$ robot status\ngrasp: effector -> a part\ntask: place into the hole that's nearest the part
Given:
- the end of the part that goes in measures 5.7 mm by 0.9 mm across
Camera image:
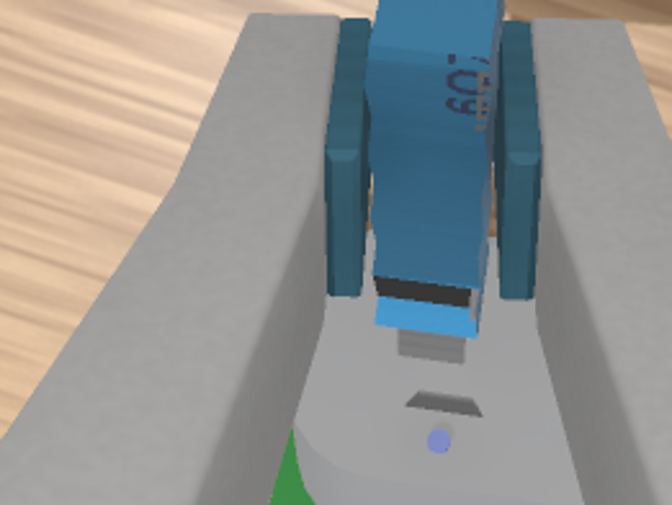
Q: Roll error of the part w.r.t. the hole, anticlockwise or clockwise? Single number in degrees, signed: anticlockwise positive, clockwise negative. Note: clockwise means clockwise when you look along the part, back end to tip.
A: 0.1
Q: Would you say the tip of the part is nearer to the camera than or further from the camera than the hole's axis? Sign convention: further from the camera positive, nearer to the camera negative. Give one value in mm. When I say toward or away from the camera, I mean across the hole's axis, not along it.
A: 1
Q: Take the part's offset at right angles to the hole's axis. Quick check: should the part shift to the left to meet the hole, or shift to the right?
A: It should shift to the right.
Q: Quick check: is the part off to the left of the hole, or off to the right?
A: It's off to the left.
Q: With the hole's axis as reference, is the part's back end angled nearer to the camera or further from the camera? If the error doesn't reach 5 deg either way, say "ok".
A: ok
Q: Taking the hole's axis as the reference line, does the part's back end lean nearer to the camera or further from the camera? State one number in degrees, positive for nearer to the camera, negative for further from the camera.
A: -1.3
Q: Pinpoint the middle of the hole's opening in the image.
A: x=444, y=402
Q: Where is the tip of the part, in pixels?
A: x=431, y=355
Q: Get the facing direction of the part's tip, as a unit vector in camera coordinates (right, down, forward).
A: [-0.01, 0.70, 0.71]
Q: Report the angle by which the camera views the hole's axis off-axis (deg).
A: 24.7
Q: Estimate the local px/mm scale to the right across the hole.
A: 11.4
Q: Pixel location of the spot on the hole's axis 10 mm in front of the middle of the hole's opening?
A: x=446, y=349
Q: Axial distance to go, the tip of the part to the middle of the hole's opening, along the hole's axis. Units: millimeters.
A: 6 mm
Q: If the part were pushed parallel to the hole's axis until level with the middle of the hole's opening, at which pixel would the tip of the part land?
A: x=431, y=387
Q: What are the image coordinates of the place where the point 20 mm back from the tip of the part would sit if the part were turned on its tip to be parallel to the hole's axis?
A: x=434, y=232
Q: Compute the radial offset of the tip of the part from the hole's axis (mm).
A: 2
